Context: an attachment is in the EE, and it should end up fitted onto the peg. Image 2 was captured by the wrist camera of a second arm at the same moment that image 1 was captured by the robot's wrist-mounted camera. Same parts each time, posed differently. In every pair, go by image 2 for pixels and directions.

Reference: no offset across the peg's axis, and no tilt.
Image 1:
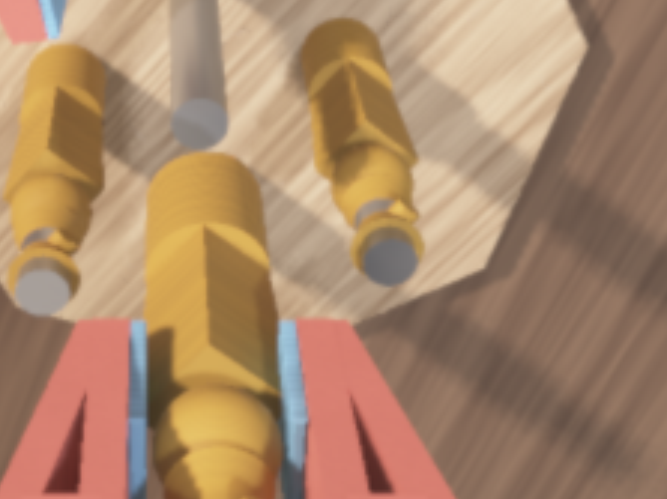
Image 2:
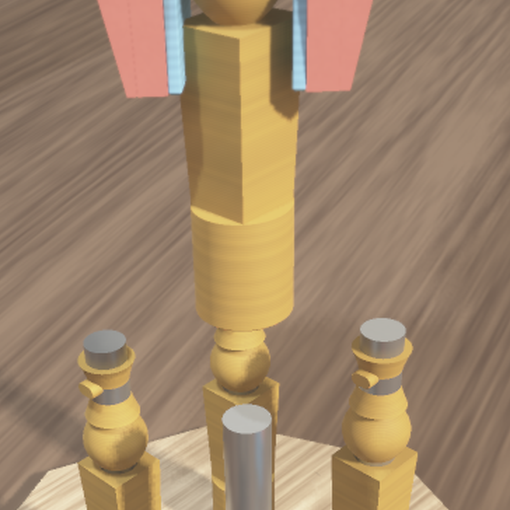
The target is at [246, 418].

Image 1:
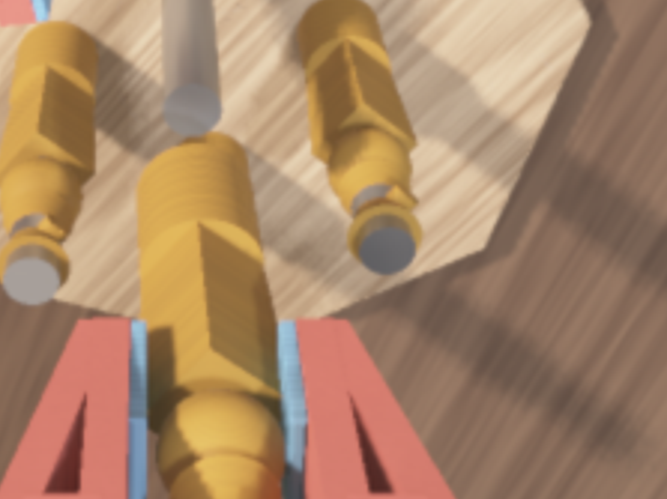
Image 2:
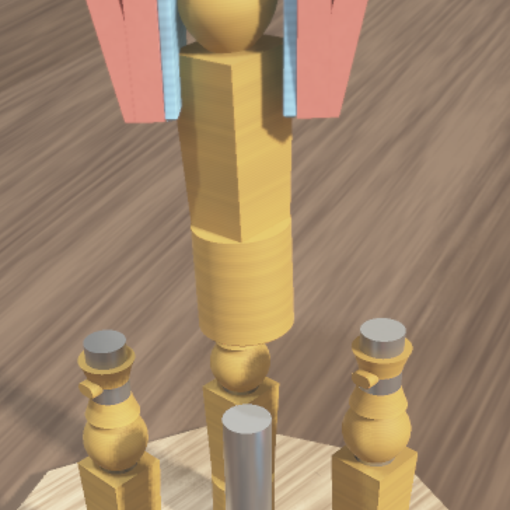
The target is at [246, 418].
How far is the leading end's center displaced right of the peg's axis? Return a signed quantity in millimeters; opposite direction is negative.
0
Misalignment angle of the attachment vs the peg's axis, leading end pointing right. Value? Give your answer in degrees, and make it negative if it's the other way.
2
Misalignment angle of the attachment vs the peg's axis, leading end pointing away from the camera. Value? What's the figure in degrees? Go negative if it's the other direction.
-1
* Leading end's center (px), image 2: [246, 322]
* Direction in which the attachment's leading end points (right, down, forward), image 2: [0.12, 0.82, 0.56]
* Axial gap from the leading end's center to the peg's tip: 15 mm

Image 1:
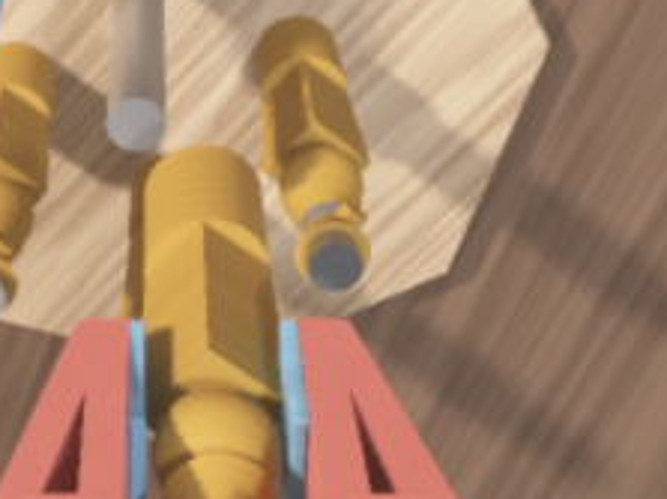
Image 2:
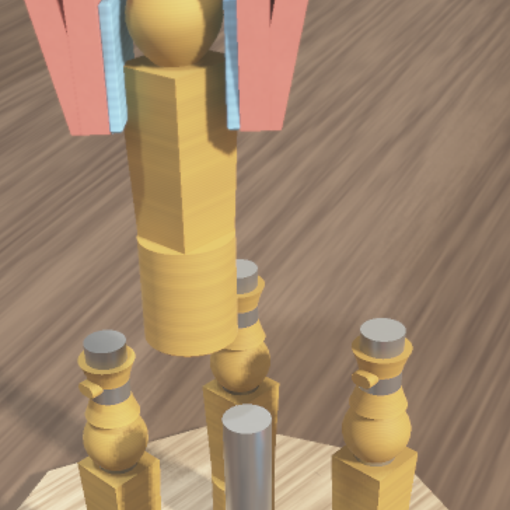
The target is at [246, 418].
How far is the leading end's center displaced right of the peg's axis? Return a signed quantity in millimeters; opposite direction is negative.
-7
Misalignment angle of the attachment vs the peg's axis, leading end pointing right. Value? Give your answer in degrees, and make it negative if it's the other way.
0
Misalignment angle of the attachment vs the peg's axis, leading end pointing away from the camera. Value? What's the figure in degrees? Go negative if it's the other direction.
-2
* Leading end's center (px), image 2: [191, 333]
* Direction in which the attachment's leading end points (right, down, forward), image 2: [0.08, 0.83, 0.55]
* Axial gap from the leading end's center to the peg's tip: 13 mm

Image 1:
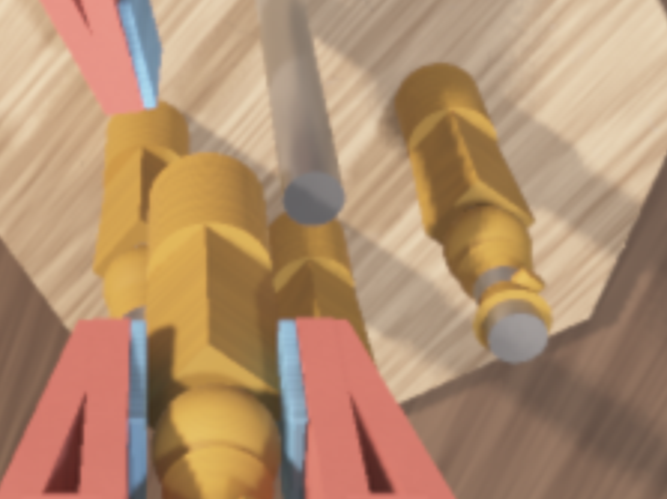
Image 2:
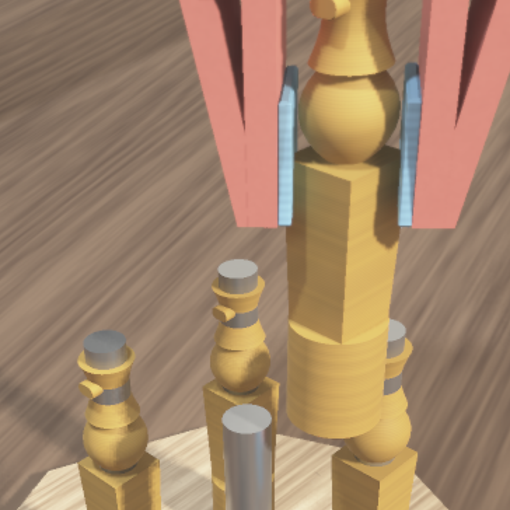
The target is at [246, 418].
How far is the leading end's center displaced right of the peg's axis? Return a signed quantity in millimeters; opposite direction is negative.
12
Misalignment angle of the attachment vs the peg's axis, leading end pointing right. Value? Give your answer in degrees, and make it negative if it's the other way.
-1
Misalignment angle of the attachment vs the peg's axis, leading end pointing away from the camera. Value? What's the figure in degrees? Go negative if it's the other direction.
0
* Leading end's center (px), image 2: [333, 411]
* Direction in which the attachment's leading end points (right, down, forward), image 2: [0.08, 0.81, 0.59]
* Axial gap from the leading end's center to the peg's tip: 3 mm

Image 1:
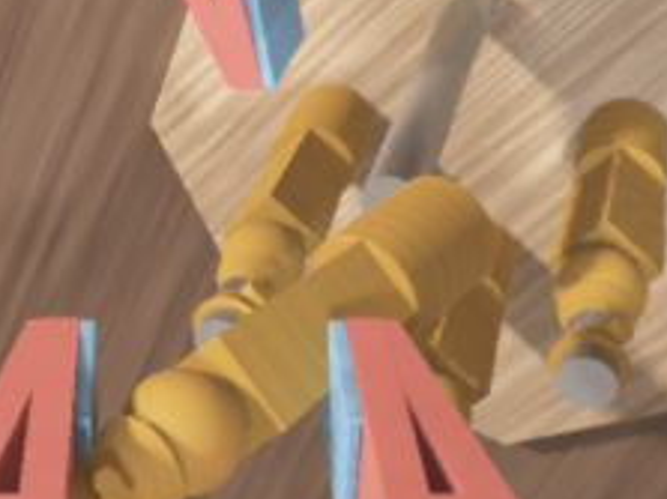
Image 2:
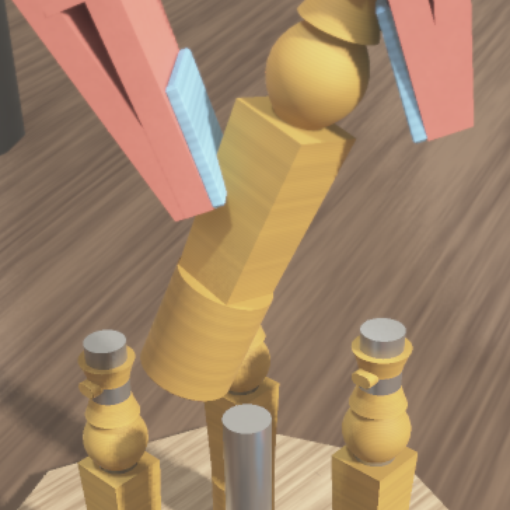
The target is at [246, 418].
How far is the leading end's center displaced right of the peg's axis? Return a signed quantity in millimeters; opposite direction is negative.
-8
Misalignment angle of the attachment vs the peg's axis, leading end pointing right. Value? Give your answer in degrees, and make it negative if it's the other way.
-23
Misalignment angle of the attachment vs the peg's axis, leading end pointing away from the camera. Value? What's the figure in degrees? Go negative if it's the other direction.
1
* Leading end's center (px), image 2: [184, 371]
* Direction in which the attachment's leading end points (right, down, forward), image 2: [-0.30, 0.75, 0.59]
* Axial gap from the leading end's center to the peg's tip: 11 mm
